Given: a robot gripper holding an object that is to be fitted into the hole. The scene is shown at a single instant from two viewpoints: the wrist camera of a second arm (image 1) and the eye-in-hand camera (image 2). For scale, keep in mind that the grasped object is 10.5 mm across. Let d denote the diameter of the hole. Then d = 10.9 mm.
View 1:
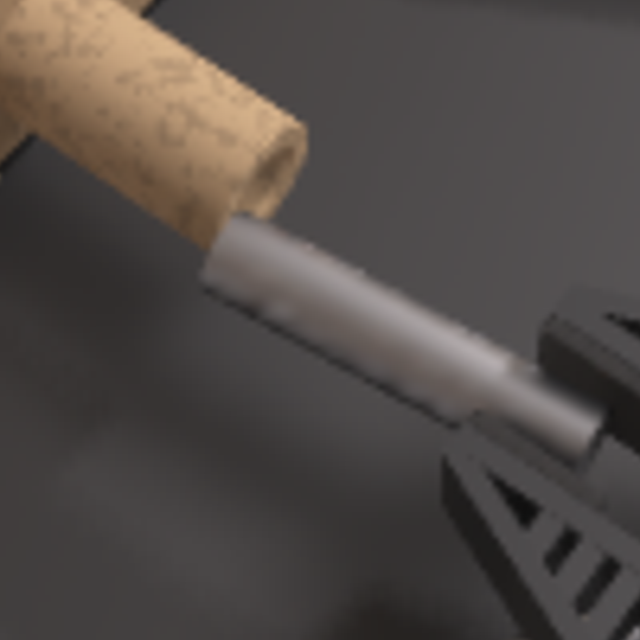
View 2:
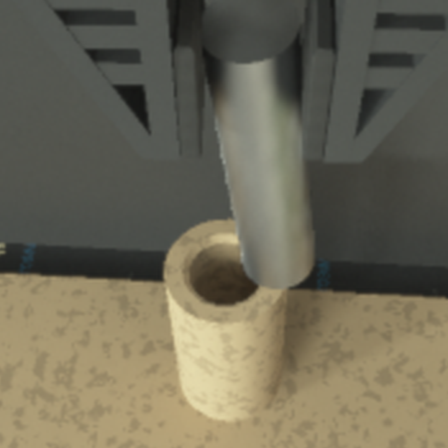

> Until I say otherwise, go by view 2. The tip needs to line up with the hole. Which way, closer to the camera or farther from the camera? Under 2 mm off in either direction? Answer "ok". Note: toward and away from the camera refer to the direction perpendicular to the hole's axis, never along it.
ok
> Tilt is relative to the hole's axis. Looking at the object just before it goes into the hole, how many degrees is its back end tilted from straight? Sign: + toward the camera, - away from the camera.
+2°
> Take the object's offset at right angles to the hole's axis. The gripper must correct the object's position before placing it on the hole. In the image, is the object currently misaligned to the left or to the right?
To the right
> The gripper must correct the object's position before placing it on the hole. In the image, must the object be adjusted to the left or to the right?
To the left
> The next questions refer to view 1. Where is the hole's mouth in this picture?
[261, 192]
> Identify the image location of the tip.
[226, 251]
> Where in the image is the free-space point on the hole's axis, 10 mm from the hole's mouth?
[332, 239]
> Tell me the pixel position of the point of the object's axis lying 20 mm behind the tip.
[378, 334]
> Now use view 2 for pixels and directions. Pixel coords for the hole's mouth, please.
[225, 269]
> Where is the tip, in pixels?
[278, 257]
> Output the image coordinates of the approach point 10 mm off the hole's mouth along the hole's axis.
[224, 230]
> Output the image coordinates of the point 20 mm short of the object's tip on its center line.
[268, 176]
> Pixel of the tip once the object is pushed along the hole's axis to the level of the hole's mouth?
[278, 260]
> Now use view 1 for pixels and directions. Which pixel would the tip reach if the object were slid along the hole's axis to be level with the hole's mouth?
[221, 247]
